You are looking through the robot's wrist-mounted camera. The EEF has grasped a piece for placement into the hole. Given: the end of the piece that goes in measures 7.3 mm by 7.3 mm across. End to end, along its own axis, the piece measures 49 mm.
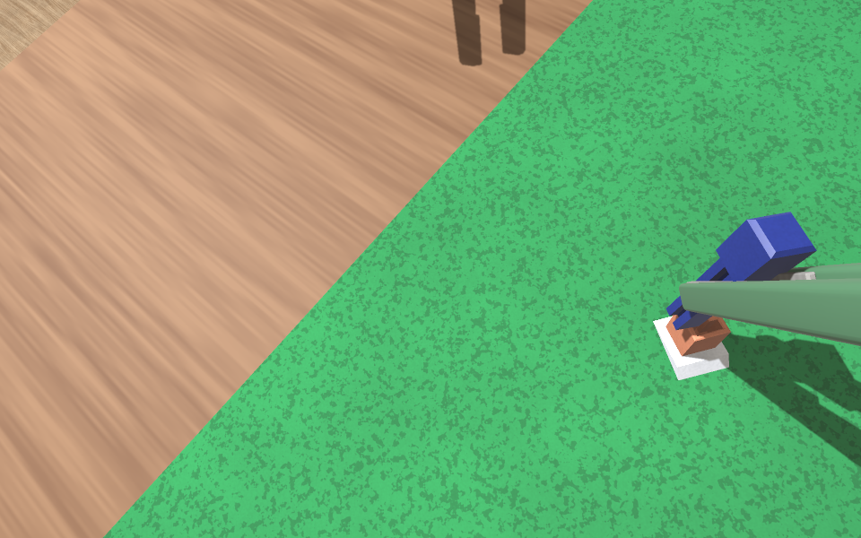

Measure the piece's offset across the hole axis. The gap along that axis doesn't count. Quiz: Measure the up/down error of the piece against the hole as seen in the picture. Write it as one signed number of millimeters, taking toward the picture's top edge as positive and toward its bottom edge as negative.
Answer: +0.7 mm
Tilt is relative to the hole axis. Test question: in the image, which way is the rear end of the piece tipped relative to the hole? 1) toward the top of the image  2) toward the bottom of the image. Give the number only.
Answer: 2
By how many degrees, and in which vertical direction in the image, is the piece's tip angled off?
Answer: 3° up
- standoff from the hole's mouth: 1.8 mm
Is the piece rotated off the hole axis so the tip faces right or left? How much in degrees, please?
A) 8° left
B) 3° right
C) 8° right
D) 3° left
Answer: A
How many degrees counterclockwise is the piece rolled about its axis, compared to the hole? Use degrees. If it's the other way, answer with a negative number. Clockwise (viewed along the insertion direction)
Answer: -2
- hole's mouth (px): [703, 319]
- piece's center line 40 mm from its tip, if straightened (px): [732, 248]
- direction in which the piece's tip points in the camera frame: [0.05, 0.47, 0.88]
